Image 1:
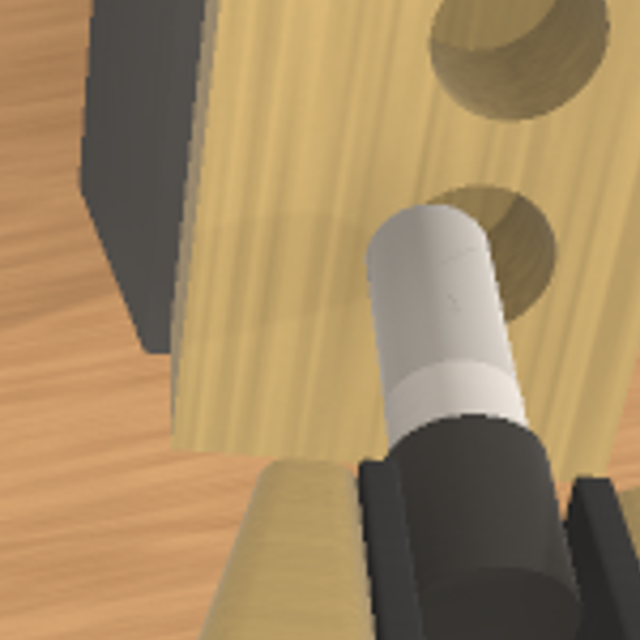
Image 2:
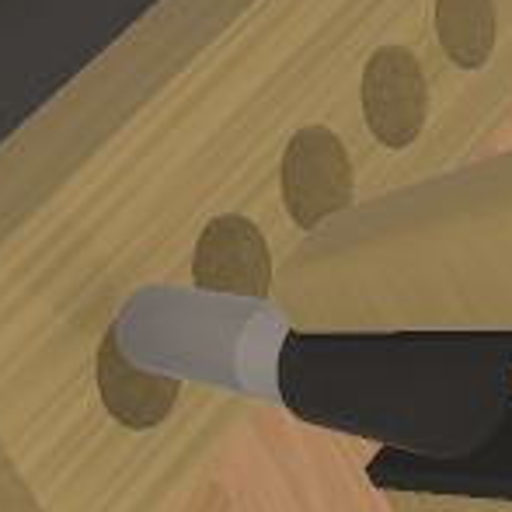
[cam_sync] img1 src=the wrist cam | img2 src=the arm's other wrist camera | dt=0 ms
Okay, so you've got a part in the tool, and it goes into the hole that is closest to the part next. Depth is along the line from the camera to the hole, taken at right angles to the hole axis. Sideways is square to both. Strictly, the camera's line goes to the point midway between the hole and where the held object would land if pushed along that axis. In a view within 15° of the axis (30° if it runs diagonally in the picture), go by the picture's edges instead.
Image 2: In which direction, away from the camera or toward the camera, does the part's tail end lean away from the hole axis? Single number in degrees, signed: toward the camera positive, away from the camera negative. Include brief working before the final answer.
If it were straight, the part would be seen about 48° from end-on
It's seen about 39° from end-on
Its tail end leans 48 - 39 = 9° toward the camera, so its tip points away from the camera
Answer: 9

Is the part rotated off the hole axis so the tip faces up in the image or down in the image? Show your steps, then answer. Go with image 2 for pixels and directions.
Tip at [148, 325]
30 mm back along its center line: [384, 374]
If it were straight, that would be at [431, 318]
The difference has a component of 55.7 px down in the image
At about 11.83 px/mm, that's 55.7 / 11.83 = 4.7 mm
Its tail end leans asin(4.7 / 30) = 9° that way, so its tip points up in the image
Answer: up

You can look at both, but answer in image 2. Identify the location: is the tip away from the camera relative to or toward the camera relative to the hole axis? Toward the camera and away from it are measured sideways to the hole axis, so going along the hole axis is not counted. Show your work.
Image 2: tip at [148, 325], hole at [140, 369]
Image 1: tip at [425, 246], hole at [472, 261]
Let g be the gap along the axis, d the offset away from image 2's camera, and s the offset downward in image 2
s ≈ -4.7 mm
In image 2 it looks 0.8 mm out along the axis: 0.74 g + 0.67 d + 0.01 s = 0.8
In image 1 it looks -3.0 mm across the axis (right is positive): 0.9 d + 0.43 s = -3.0
Solving: g = 2.1 mm, d = -1.1 mm
Answer: toward
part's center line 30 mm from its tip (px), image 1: [474, 539]
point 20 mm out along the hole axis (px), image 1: [517, 388]
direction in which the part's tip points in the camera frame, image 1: [0.05, -0.69, 0.72]
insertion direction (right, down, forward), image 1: [0.06, -0.51, 0.86]
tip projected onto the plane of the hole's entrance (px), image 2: [132, 326]
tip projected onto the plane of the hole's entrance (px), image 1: [421, 234]
